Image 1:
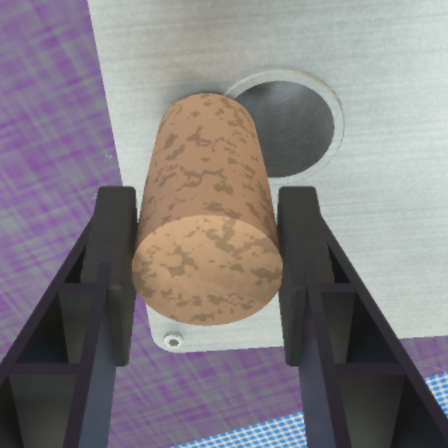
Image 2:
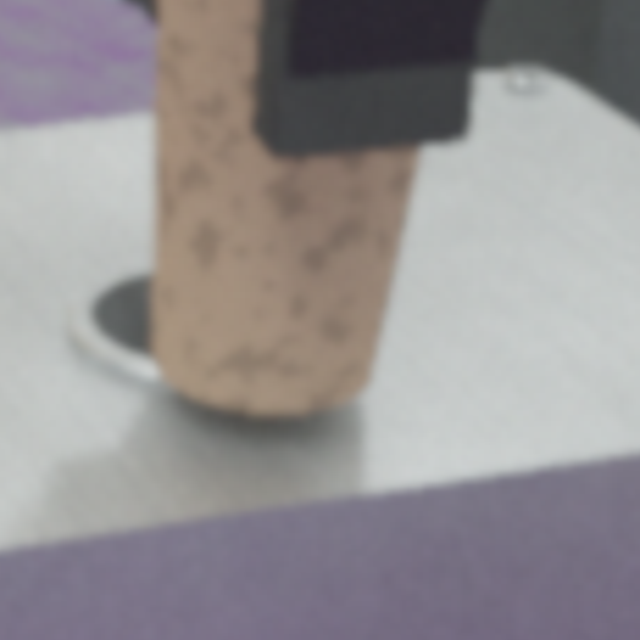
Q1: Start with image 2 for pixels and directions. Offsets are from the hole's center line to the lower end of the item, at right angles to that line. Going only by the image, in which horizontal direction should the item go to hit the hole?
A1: Leftward
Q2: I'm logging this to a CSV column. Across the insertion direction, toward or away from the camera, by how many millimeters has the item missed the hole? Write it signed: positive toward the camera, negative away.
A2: 13.7
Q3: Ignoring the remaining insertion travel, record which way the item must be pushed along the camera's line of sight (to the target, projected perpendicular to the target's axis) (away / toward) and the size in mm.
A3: Away, 13.7 mm
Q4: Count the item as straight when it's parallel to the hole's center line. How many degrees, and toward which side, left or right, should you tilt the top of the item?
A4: 2 degrees, left
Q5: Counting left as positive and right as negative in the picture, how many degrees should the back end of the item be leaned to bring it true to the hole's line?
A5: 2°
